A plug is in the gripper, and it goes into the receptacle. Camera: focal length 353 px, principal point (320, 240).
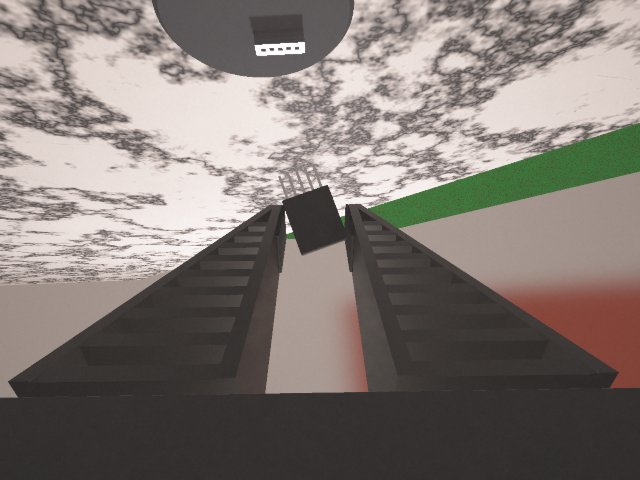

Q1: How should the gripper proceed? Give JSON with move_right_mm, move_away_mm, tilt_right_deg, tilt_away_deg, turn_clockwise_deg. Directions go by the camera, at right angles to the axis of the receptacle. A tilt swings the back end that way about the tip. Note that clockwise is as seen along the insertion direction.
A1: {"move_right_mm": -1.9, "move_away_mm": 1.1, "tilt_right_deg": -15, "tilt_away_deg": 0, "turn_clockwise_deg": 1}
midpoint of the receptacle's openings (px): (280, 49)
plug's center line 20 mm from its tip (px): (320, 235)
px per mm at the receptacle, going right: 3.3
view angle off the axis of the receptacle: 53°

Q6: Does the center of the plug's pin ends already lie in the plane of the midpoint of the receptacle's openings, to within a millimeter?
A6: no
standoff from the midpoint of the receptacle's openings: 39.1 mm
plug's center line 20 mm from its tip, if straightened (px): (301, 239)
